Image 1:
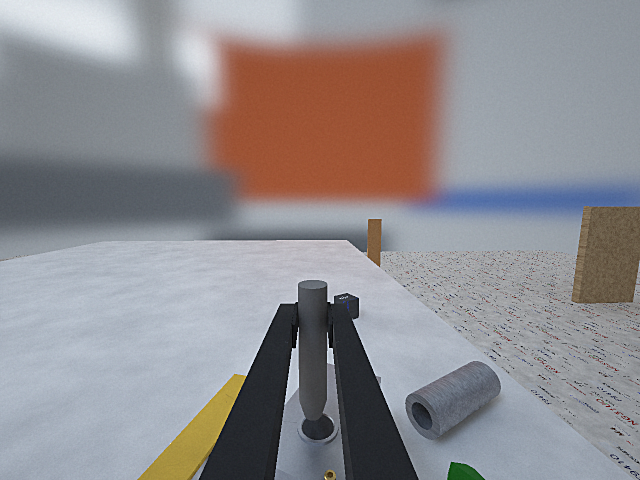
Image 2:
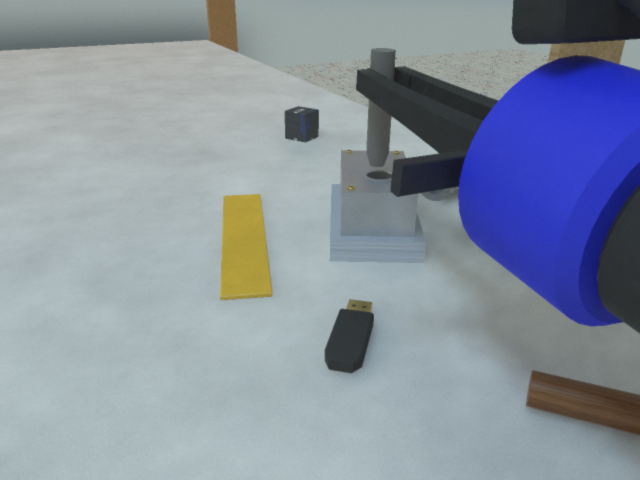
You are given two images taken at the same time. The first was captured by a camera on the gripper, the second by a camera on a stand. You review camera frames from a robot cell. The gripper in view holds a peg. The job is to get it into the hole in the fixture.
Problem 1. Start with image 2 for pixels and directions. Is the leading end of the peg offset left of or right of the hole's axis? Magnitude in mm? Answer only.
1.9 mm left

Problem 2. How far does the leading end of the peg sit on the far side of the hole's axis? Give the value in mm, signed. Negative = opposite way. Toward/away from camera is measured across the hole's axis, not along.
-1.5

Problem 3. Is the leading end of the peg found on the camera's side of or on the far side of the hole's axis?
Camera's side
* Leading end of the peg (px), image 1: (313,413)
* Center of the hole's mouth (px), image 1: (317,425)
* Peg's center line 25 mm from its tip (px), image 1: (312,366)
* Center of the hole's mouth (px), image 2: (379,174)
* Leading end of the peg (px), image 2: (376,164)
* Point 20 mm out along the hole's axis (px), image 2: (381,142)
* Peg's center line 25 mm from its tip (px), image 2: (379,123)
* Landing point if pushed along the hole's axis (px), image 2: (376,175)
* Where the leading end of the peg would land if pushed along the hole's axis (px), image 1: (313,426)
